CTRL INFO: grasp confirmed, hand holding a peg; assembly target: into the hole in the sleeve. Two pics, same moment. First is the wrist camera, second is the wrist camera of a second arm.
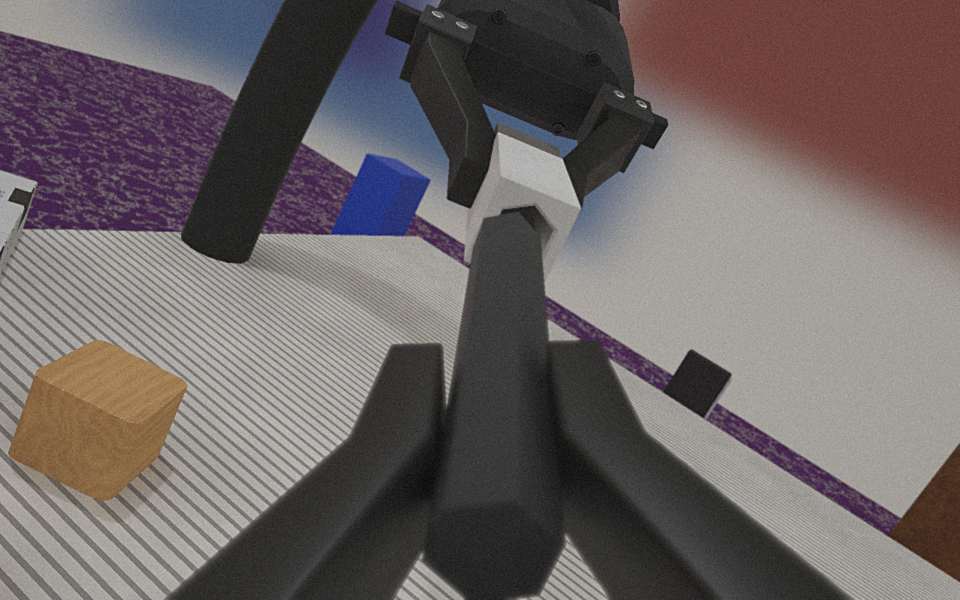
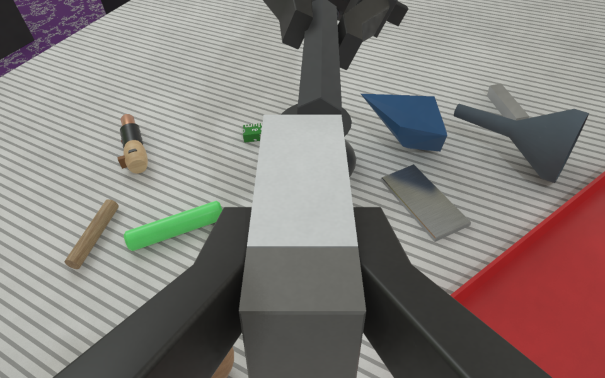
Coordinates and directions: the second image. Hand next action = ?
Tilt the peg's back end 2° to the left, pivoting on its leading end. Twist it 4° clockwise, as seen from its back end. Move the peg 4.3 mm to the left and 1.1 mm away from the viewer. Then slide it straight in.

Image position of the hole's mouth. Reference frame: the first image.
(521, 235)

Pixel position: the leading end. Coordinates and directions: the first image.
(506, 242)

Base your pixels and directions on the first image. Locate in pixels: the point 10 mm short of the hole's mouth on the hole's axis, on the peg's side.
(523, 252)

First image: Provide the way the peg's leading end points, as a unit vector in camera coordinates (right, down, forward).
[0.05, -0.41, 0.91]

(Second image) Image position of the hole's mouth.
(302, 150)

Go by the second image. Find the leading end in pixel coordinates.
(318, 120)

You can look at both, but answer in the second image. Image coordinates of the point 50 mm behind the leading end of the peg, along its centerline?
(320, 46)

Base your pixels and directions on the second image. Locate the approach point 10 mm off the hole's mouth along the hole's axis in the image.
(302, 128)

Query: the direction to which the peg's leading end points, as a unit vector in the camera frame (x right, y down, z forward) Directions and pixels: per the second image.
[-0.04, 0.63, -0.78]

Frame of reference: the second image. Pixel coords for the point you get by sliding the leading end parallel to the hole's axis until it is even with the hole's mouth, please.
(320, 146)

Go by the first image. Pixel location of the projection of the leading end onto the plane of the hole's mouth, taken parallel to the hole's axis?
(505, 222)

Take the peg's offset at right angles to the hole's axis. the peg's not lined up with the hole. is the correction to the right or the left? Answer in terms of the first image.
to the right

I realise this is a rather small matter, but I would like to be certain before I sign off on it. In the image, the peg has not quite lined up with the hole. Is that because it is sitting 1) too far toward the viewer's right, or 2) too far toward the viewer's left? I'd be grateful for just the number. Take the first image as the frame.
2
